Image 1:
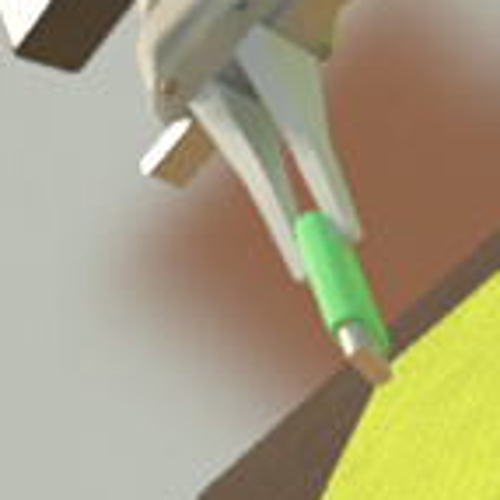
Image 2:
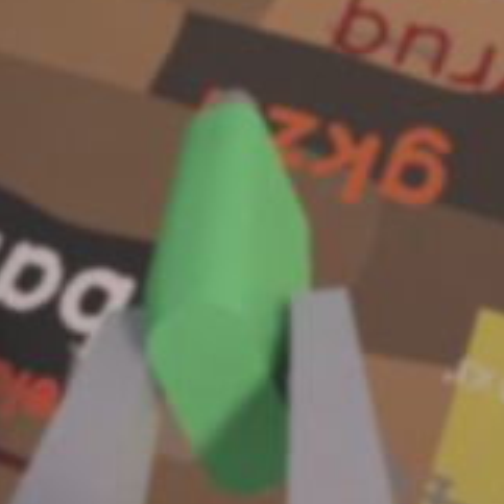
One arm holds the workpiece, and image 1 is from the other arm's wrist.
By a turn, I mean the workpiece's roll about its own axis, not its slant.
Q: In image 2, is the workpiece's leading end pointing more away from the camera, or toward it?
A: Away
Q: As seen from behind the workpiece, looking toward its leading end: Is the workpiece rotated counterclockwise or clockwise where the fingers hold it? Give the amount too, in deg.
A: Counterclockwise, 17.7 deg
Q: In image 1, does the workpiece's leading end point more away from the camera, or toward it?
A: Toward
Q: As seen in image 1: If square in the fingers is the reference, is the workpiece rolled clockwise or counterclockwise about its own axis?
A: Clockwise
